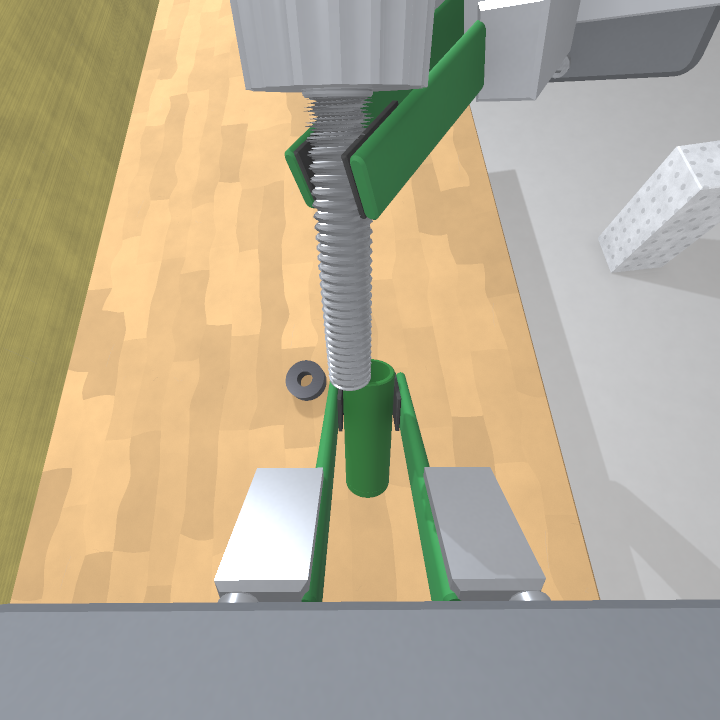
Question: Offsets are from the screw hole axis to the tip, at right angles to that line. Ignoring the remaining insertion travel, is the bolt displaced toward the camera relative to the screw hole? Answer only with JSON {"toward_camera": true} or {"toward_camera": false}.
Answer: {"toward_camera": true}
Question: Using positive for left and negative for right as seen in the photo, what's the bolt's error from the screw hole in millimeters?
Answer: +5.4 mm
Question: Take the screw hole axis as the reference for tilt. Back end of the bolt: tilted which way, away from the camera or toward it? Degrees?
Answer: Toward the camera, 10°
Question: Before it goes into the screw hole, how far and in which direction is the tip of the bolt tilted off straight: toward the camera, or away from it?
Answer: 10° away from the camera
